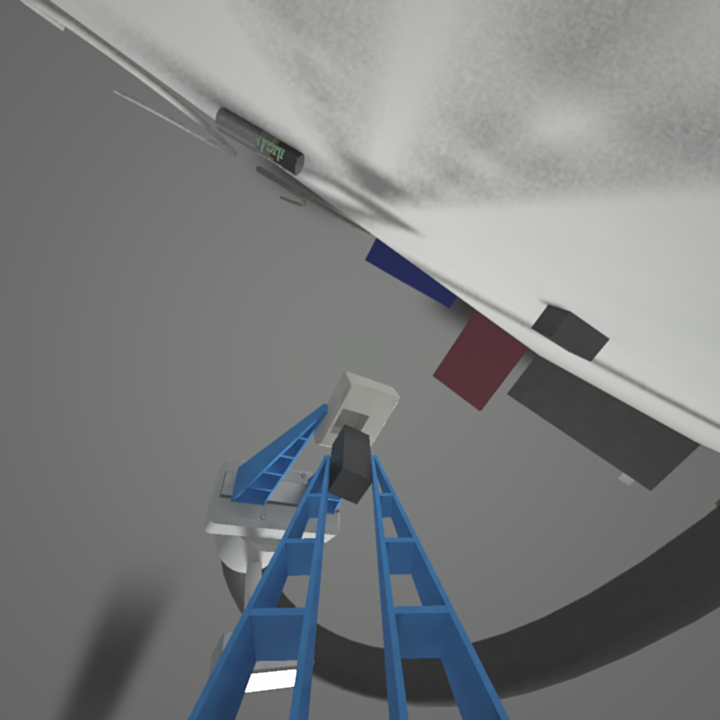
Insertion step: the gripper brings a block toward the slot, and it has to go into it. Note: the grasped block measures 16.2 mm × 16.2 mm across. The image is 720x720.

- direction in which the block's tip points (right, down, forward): [-0.02, -0.34, 0.94]
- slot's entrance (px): [349, 424]

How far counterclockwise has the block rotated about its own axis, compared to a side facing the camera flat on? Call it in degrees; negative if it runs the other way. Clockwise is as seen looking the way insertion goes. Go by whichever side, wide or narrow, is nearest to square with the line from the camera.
-28
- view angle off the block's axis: 35 degrees
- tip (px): [350, 439]
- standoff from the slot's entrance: 18.3 mm
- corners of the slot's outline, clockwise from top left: [343, 408], [369, 416], [356, 439], [329, 432]

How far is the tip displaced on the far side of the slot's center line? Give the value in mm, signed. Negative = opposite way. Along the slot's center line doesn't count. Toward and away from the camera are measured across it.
-4.2

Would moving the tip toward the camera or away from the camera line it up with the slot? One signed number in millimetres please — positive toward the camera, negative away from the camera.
-4.2

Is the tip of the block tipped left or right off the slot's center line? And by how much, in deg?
right, 11 degrees

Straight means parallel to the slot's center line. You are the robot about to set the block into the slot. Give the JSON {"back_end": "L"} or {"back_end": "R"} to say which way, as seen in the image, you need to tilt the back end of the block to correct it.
{"back_end": "R"}
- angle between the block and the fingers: 0 degrees
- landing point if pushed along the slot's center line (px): [344, 420]
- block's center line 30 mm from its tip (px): [350, 475]

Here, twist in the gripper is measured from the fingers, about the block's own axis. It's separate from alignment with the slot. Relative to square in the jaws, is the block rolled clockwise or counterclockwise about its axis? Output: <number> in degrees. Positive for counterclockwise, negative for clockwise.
-28

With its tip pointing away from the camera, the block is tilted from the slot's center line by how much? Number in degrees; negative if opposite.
10

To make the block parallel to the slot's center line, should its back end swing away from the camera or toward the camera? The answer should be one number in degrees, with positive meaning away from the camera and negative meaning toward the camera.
10
